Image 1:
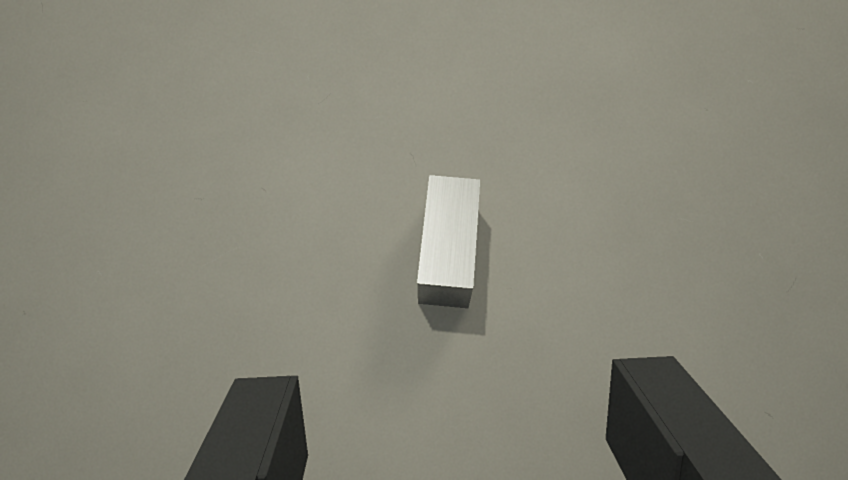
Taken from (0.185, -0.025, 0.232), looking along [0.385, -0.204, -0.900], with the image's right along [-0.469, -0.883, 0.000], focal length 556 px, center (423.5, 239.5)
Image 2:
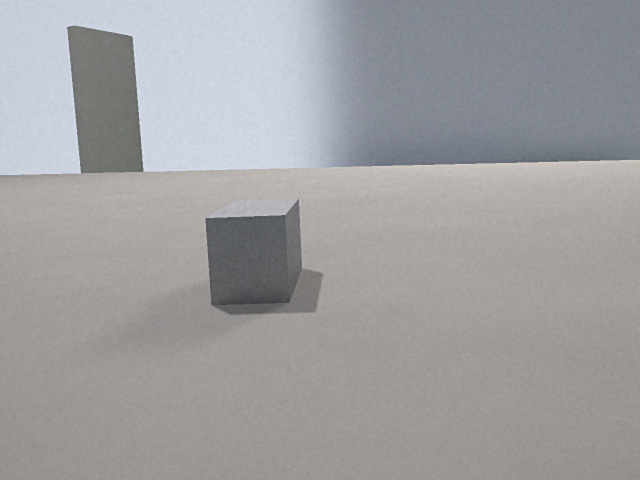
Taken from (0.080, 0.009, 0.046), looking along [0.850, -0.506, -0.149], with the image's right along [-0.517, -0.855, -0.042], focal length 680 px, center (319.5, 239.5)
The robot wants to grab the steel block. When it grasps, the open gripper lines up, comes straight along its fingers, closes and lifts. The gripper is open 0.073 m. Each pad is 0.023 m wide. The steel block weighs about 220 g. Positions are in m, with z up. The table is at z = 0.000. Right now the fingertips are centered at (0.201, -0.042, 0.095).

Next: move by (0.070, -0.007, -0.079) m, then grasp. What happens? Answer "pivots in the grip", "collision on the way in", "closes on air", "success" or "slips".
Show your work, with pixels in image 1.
Open fingertips: (291, 281) and (465, 273)
Their height above the table: 0.015 m
Way in: a finger hits the steel block at (472, 287).
Answer: collision on the way in
